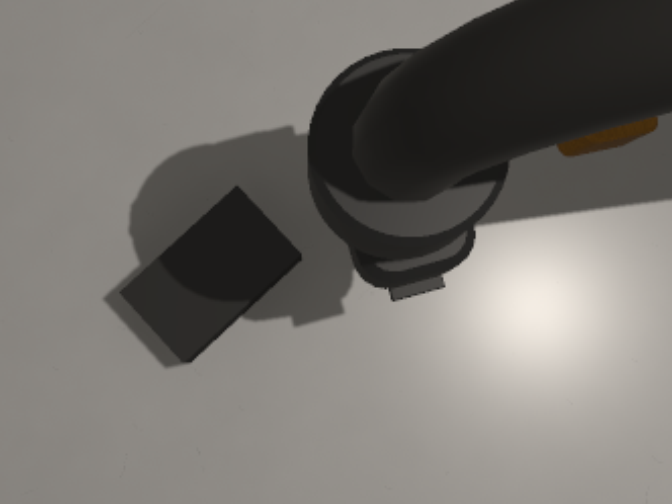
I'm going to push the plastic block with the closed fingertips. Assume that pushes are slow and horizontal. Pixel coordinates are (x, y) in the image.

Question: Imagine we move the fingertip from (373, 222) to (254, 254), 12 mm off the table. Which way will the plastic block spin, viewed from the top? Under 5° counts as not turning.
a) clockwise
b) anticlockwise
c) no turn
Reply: c
